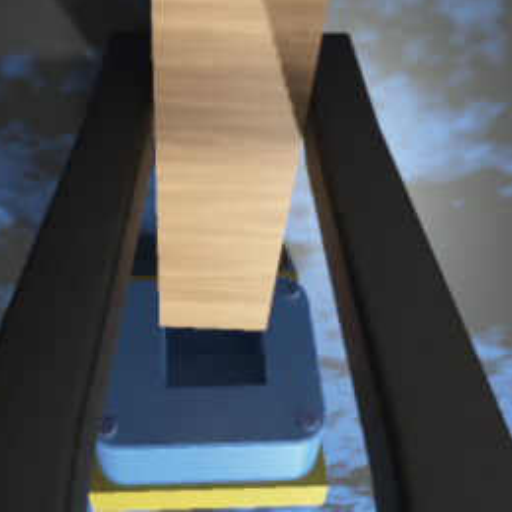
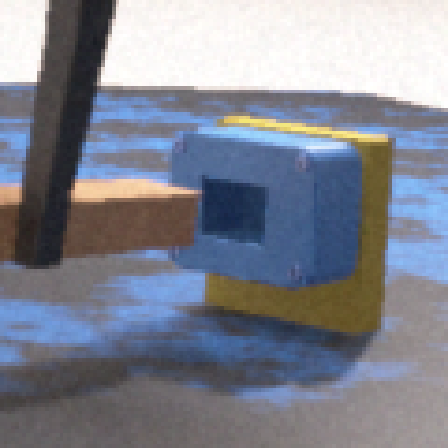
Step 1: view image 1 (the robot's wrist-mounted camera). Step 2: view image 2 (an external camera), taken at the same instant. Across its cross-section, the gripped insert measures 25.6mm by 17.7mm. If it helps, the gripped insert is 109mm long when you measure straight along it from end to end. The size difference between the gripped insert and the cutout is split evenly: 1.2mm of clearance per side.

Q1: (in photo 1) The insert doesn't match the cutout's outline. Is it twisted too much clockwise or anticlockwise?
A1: clockwise
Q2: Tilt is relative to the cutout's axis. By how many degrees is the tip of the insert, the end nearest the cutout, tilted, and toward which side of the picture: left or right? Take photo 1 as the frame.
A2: 2° to the left
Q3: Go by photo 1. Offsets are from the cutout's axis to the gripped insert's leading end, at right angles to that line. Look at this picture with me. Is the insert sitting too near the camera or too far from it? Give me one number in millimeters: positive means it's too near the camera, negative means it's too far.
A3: +2.4 mm
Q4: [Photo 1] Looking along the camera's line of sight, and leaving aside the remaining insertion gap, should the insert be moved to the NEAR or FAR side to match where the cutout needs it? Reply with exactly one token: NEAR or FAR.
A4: FAR
